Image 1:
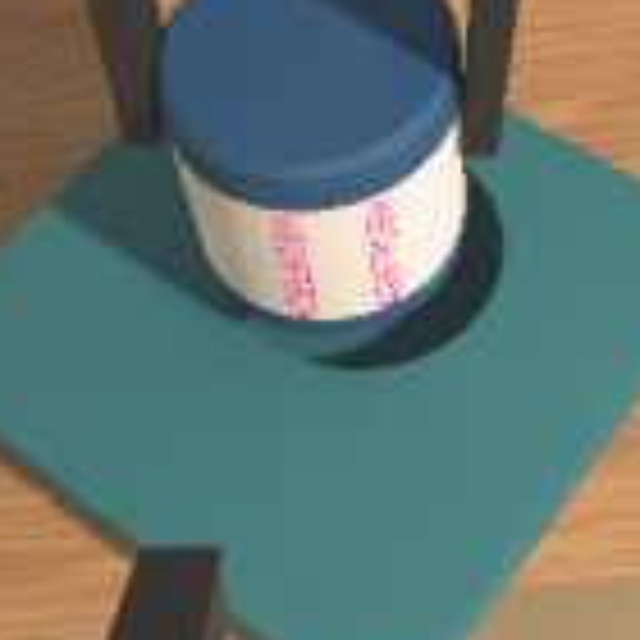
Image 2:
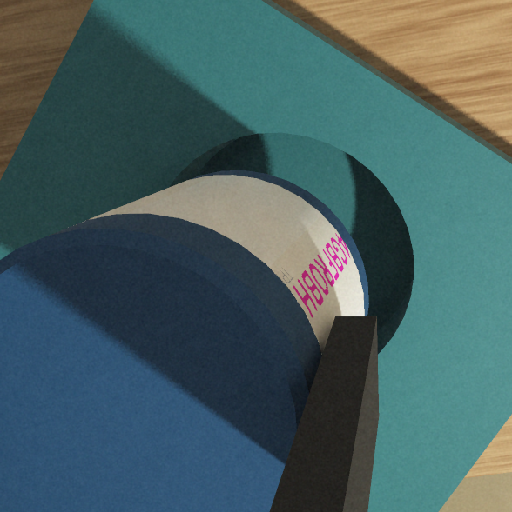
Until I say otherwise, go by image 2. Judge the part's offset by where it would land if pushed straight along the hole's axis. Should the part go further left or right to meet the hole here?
right
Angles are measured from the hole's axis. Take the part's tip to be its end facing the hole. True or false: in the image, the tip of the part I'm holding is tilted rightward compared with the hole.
True
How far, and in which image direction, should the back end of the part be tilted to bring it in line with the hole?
2.1° to the right
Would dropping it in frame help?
No
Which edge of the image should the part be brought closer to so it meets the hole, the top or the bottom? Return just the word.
top
